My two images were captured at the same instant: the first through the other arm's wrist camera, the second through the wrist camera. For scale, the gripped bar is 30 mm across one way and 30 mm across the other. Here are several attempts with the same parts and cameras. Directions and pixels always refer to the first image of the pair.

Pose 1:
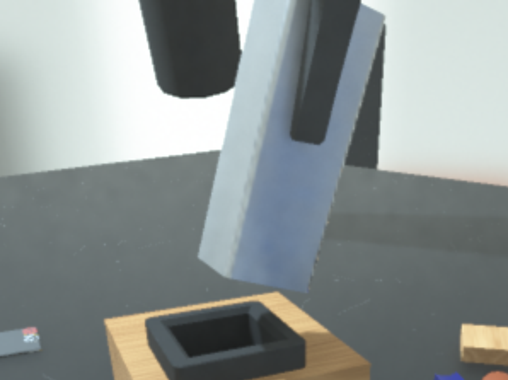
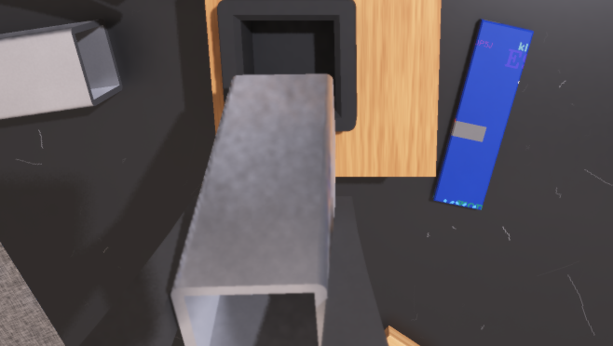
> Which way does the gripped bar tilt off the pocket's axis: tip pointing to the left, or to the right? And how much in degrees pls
left, 17°
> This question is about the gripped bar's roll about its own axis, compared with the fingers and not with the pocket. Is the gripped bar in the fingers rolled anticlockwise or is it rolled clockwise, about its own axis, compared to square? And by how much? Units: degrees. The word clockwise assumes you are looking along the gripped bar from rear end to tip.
0°
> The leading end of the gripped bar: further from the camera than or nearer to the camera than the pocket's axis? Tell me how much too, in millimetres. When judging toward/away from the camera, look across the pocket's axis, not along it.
further, 5 mm
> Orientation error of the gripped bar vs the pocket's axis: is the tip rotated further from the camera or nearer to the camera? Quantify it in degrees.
nearer, 8°
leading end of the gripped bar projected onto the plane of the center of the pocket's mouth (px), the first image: (253, 322)

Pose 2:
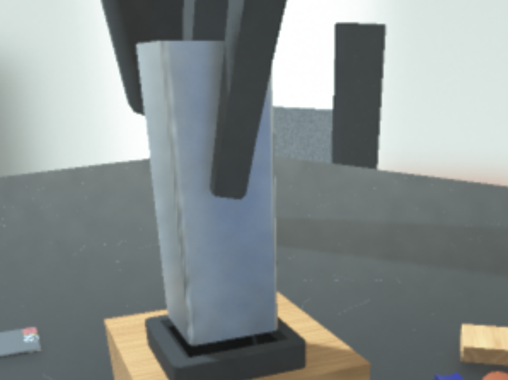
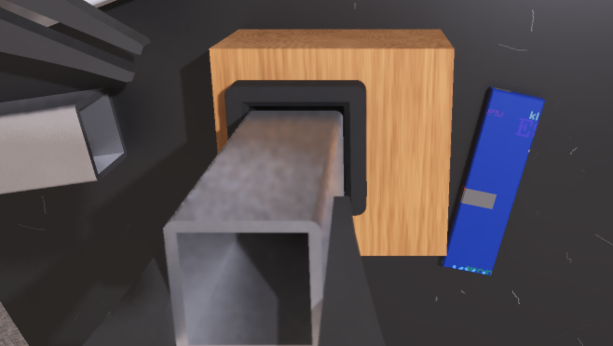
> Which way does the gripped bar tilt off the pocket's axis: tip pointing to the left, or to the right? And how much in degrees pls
0°
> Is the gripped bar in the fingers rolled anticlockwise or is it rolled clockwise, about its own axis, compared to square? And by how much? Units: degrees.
0°
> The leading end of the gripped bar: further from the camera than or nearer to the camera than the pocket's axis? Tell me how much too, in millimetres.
0 mm
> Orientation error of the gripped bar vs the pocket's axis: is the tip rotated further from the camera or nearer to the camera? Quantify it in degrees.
0°
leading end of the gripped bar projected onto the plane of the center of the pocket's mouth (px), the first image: (221, 329)

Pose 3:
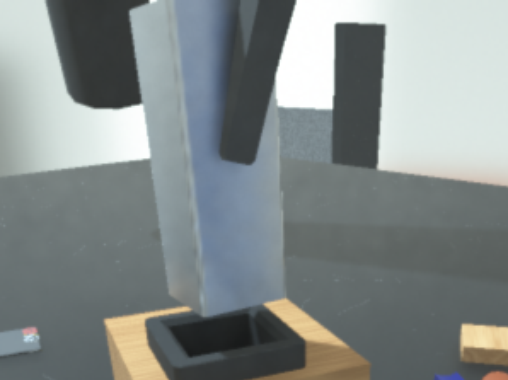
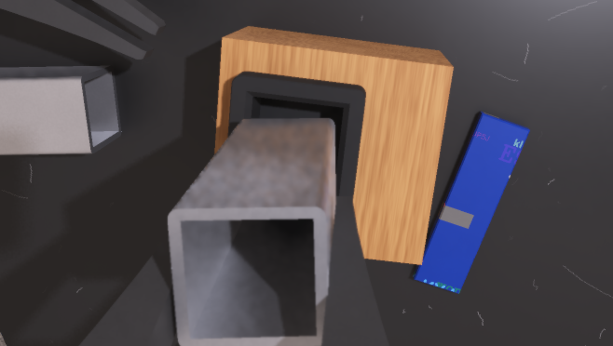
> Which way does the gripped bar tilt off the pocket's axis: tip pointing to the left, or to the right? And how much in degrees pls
right, 2°
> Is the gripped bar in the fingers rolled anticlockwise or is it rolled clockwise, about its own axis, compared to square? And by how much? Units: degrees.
0°
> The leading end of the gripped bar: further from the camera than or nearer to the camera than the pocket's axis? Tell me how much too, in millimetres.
further, 1 mm
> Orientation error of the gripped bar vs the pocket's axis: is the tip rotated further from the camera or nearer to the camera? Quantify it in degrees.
nearer, 2°
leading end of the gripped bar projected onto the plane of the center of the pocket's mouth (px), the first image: (228, 328)

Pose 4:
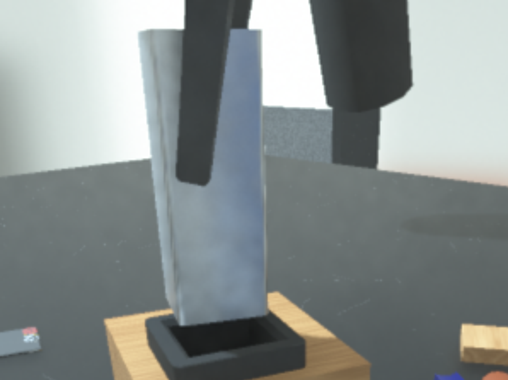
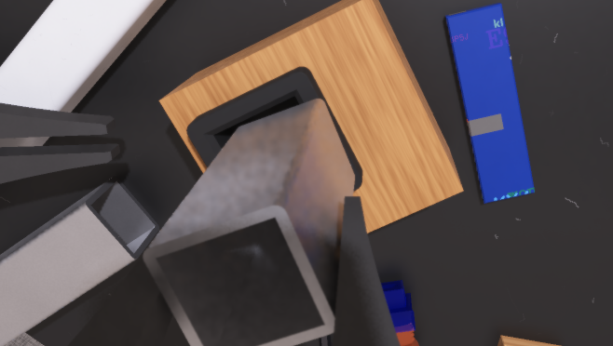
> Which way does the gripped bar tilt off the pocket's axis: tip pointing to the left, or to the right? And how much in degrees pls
0°
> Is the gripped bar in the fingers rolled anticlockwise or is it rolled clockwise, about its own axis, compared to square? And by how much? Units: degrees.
anticlockwise, 20°
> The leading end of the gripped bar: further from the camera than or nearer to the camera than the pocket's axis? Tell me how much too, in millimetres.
further, 8 mm
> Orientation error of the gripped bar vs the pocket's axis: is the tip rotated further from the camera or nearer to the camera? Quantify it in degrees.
further, 1°
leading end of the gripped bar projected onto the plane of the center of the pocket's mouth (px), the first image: (216, 320)
